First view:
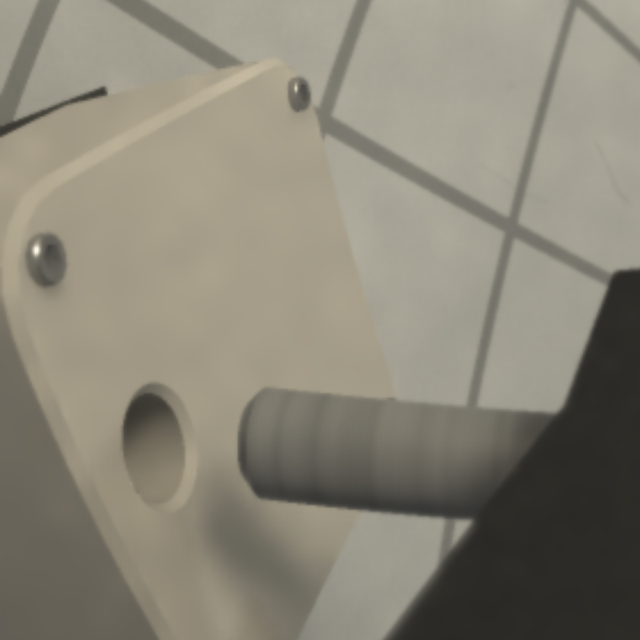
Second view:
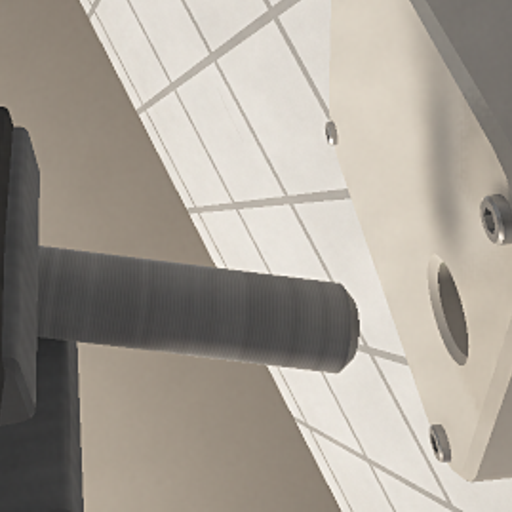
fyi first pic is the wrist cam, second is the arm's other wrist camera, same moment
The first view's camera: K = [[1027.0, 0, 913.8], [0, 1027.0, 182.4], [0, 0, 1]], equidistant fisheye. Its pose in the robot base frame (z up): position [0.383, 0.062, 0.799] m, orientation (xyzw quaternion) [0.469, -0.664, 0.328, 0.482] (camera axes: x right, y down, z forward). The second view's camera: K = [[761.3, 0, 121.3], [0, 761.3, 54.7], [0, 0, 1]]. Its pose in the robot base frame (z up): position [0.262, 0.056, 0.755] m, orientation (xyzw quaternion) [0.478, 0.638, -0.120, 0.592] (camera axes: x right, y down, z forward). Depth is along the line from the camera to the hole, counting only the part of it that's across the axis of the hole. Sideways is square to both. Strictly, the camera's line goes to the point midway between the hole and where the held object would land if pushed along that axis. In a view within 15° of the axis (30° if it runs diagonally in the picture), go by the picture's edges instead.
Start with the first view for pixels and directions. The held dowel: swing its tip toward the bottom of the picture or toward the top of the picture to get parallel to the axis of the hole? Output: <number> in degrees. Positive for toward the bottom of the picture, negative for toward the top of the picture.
10
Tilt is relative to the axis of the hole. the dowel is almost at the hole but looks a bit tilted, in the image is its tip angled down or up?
its tip is angled up.
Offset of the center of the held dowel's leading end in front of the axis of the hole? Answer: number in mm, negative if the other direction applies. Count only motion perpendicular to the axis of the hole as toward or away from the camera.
0.8
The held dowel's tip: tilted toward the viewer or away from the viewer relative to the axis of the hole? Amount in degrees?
toward, 13 degrees
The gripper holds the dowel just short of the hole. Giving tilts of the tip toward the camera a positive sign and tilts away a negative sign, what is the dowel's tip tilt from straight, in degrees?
+13°
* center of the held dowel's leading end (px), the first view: (250, 441)
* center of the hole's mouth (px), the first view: (161, 447)
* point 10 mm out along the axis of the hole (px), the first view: (246, 442)
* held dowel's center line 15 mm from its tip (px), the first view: (413, 458)
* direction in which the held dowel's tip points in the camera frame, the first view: [-0.96, -0.08, -0.29]
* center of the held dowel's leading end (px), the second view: (348, 328)
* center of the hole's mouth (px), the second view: (446, 308)
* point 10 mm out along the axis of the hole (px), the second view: (355, 319)
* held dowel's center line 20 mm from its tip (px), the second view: (171, 306)
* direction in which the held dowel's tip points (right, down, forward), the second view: [0.99, 0.13, 0.01]
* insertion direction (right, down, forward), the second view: [0.99, -0.15, -0.07]
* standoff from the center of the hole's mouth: 11.0 mm
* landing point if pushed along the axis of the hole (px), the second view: (448, 316)
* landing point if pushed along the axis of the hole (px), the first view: (156, 447)
